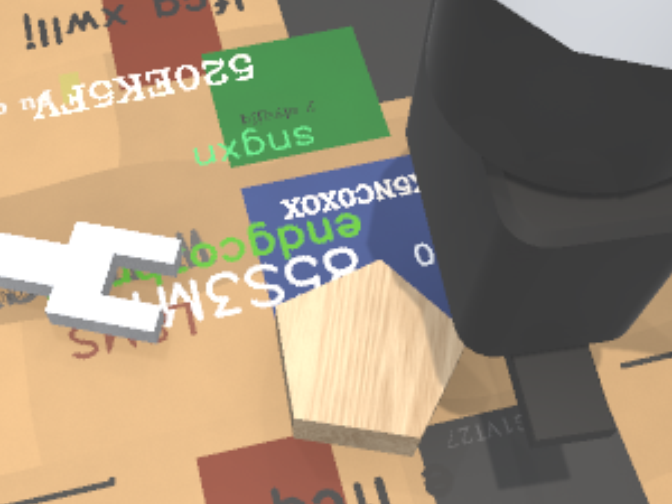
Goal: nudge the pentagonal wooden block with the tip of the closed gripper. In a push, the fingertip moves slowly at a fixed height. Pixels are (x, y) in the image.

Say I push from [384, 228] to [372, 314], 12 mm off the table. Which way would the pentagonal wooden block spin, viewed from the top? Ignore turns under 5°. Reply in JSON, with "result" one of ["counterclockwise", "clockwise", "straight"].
{"result": "straight"}
